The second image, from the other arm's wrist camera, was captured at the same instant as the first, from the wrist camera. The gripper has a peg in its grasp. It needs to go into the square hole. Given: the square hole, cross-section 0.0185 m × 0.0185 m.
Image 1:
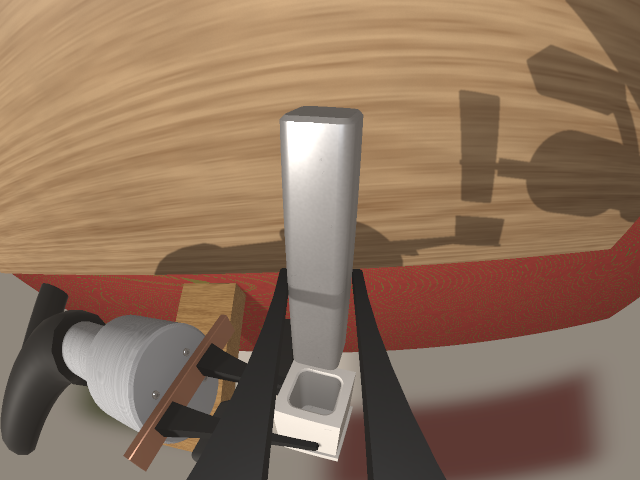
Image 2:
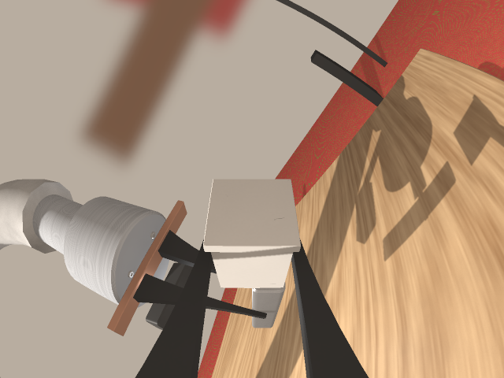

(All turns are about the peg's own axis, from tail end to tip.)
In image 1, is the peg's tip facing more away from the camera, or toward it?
Away

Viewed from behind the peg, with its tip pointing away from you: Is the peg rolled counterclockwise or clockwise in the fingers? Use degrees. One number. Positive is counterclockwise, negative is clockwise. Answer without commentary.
-15

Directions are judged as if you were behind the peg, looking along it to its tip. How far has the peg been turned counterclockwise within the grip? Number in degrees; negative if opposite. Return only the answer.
-15

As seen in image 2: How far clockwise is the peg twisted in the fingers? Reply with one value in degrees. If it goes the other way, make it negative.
-15
